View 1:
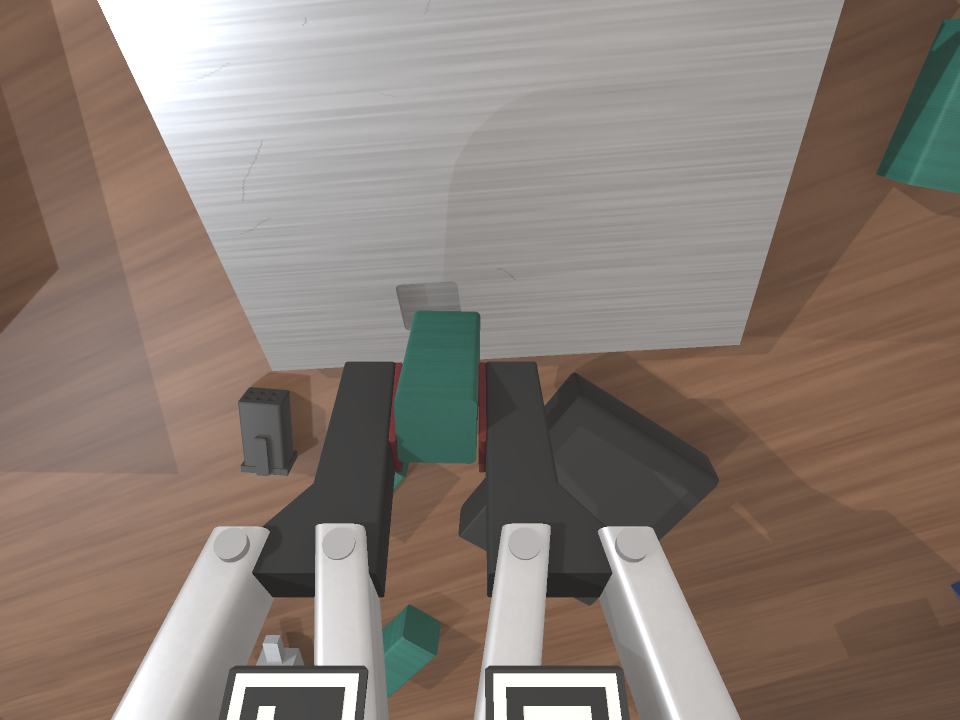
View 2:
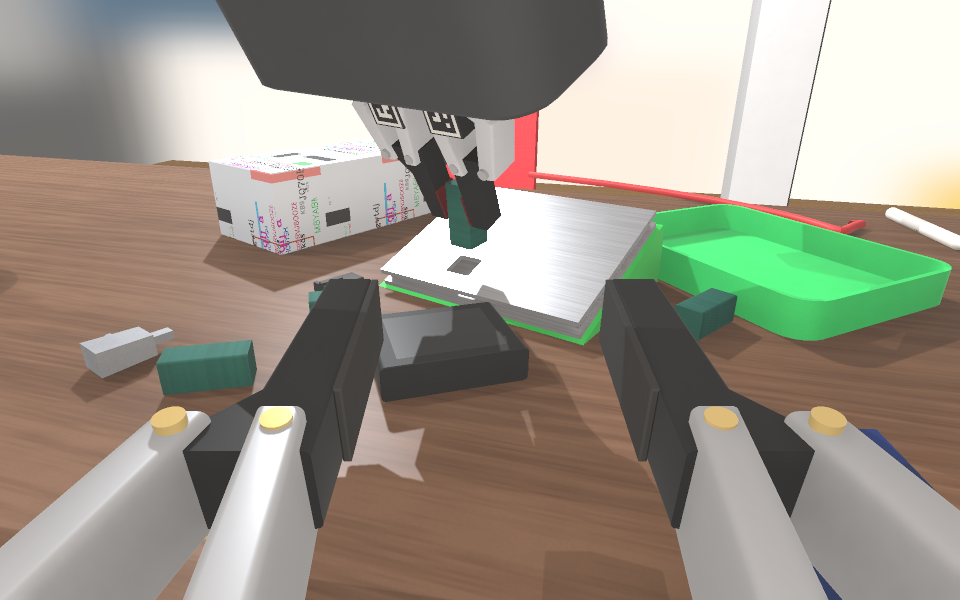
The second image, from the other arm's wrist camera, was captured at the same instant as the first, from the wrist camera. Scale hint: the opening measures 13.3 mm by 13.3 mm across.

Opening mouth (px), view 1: [430, 306]
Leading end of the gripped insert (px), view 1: [447, 339]
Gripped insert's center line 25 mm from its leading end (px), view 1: [438, 414]
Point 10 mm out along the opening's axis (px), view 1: [427, 338]
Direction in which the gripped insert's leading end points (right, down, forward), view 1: [0.03, -0.54, 0.84]
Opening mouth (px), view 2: [464, 265]
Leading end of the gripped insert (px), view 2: [469, 242]
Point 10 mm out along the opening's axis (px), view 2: [459, 248]
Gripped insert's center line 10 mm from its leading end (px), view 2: [467, 222]
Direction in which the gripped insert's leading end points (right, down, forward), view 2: [0.06, 0.88, 0.47]
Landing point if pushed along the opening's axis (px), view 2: [474, 264]
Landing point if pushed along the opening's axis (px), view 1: [450, 297]
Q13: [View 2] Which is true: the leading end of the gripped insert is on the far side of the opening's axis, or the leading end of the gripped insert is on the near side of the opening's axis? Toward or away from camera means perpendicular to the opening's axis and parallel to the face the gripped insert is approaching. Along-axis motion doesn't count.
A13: Near side
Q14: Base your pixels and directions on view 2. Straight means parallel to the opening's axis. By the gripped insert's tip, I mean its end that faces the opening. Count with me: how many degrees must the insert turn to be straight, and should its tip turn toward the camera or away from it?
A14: 10 degrees, away from the camera.
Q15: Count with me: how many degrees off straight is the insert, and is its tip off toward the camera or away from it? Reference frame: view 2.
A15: 10 degrees, toward the camera.
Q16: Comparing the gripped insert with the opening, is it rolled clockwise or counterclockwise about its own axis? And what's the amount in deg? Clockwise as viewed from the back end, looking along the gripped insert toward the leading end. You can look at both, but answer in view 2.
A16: Clockwise, 5°
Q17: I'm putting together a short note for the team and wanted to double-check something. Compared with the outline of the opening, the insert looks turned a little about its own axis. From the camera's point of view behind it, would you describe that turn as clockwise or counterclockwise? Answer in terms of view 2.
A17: Clockwise
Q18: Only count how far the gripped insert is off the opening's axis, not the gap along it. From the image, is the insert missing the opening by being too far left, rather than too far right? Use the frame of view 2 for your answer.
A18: No
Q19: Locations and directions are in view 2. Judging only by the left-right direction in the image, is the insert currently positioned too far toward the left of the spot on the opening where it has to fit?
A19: No
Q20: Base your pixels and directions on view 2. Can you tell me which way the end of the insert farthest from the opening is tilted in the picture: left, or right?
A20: Right
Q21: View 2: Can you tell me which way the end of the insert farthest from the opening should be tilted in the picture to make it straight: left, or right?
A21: Left
